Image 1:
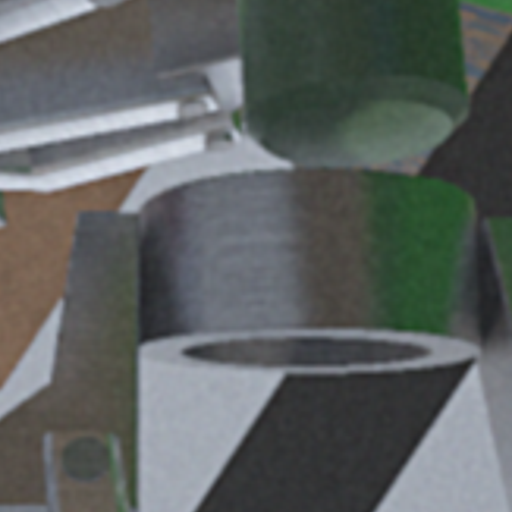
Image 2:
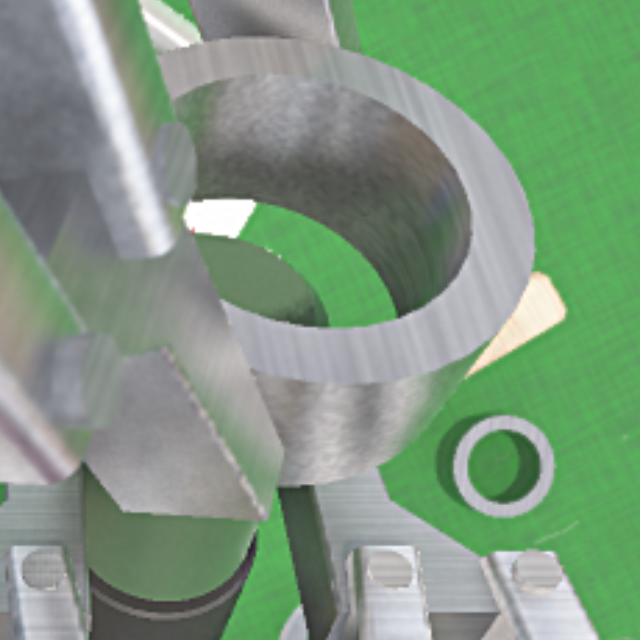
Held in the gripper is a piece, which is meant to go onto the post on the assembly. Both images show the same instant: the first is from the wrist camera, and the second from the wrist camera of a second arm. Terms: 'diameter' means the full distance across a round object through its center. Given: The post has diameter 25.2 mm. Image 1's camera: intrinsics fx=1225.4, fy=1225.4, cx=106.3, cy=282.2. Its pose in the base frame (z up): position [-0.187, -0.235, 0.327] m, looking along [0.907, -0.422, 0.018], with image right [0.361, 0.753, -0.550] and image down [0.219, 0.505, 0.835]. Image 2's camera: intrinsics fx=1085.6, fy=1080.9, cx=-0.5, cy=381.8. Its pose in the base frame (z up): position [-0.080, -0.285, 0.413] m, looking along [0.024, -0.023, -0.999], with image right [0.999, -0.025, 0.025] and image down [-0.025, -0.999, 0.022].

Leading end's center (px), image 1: x=302, y=211
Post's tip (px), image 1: x=355, y=136
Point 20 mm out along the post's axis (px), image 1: x=367, y=308
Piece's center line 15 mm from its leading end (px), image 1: x=304, y=341
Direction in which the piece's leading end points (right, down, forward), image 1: [0.02, -0.98, 0.18]
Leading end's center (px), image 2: x=251, y=309
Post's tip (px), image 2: x=212, y=307
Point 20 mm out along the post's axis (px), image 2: x=249, y=163
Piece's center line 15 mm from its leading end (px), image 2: x=296, y=201
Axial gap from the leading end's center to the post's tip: 7.6 mm
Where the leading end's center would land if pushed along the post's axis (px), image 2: x=236, y=358
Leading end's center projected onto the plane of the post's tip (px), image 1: x=299, y=148
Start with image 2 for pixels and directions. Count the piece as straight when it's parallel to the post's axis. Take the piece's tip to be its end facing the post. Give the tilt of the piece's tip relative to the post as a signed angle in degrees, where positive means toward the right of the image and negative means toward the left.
-4°
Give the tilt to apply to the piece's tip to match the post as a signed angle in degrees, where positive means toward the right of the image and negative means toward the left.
+4°
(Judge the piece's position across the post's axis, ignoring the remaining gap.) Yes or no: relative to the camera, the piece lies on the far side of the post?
No
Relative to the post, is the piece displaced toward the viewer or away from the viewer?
Toward the viewer
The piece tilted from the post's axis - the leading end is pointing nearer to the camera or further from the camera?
Further
